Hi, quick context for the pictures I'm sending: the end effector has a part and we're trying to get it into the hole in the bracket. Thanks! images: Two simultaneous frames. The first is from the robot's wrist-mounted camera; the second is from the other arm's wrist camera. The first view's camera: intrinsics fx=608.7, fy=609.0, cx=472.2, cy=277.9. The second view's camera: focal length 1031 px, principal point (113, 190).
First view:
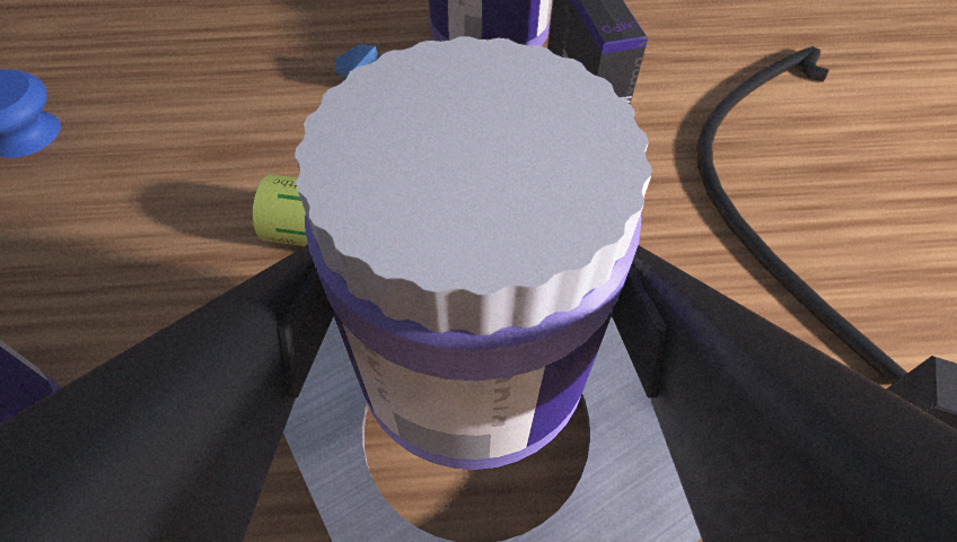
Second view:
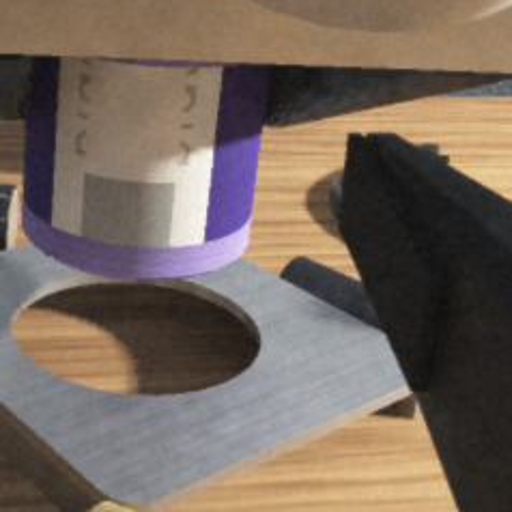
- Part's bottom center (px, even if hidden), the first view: (472, 359)
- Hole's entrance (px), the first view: (476, 421)
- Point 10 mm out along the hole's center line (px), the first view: (476, 409)
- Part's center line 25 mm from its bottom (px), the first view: (472, 314)
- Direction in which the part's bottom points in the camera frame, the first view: [0.00, 0.55, 0.83]
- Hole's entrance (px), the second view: (135, 326)
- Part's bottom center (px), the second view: (134, 232)
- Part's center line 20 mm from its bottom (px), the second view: (139, 165)
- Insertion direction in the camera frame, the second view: [-0.07, 0.93, 0.36]
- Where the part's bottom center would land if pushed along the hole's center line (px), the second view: (127, 311)
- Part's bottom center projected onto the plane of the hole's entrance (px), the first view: (472, 394)
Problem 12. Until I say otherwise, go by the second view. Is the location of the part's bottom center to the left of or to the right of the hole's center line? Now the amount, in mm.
3 mm left
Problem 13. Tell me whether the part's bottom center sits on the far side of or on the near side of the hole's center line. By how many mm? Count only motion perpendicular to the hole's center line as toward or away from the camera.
9 mm to the far side
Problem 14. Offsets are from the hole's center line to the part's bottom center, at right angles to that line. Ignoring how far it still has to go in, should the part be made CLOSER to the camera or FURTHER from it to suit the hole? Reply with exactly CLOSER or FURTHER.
CLOSER
